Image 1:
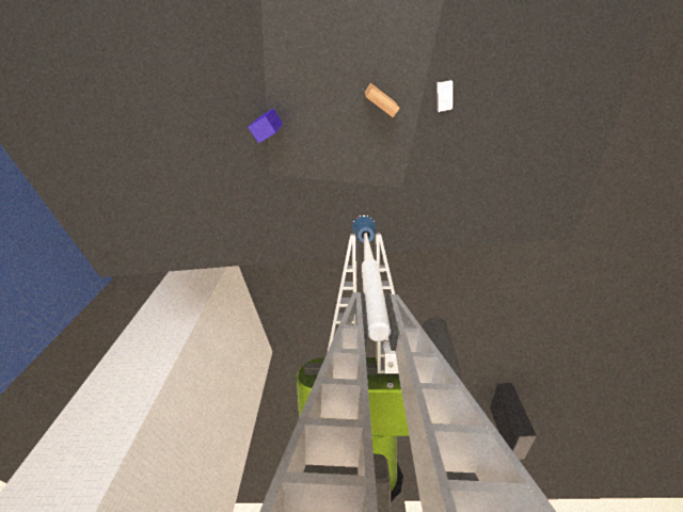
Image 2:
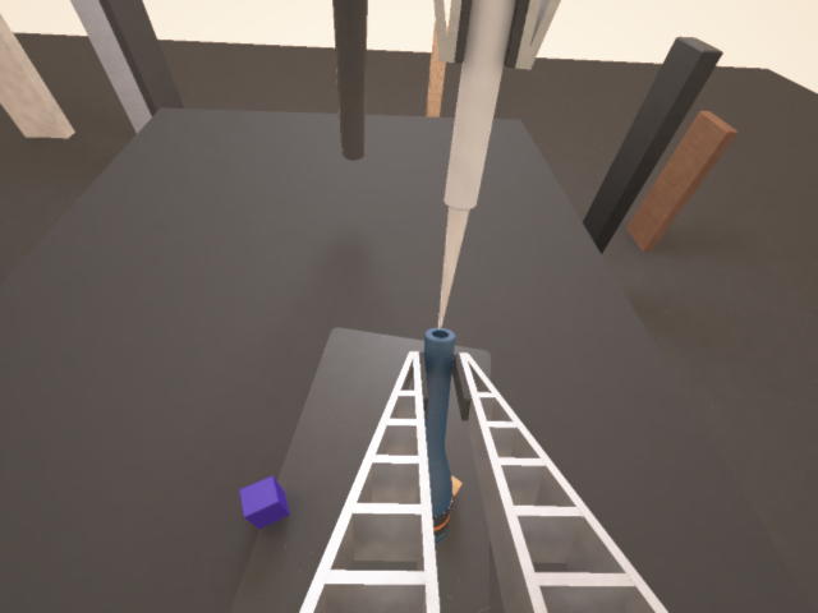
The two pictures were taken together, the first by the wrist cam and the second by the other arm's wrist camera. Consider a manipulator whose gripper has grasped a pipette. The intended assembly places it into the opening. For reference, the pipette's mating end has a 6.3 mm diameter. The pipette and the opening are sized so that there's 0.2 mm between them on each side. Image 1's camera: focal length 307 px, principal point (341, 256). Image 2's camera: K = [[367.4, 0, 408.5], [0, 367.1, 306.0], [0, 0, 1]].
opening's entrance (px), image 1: (365, 235)
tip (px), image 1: (365, 233)
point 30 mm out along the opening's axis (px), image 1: (367, 239)
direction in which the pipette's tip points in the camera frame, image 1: [0.02, -0.43, 0.90]
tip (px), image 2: (439, 327)
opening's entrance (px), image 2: (440, 334)
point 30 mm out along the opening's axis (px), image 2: (446, 258)
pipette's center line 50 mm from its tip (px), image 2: (459, 205)
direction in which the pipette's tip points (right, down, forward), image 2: [-0.07, 0.77, 0.63]
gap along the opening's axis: 2.0 mm
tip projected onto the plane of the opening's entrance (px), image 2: (439, 332)
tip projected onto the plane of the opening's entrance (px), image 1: (365, 233)
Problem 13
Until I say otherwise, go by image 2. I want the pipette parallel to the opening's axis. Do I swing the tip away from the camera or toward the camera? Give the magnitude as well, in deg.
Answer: toward, 16°
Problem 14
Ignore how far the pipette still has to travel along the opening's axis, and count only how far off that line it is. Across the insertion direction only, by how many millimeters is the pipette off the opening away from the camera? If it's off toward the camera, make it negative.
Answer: +1.3 mm
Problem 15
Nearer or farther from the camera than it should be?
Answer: farther
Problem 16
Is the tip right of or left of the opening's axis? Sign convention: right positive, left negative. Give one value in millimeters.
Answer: -0.5
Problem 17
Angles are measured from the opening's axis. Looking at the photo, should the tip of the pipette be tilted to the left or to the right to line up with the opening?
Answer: To the right.
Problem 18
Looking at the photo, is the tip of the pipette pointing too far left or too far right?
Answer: It's pointing too far left.
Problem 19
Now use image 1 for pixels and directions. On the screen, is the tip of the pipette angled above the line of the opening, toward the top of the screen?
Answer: Yes
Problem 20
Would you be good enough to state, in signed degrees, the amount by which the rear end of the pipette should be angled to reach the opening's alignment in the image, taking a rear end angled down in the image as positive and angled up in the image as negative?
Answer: -17°
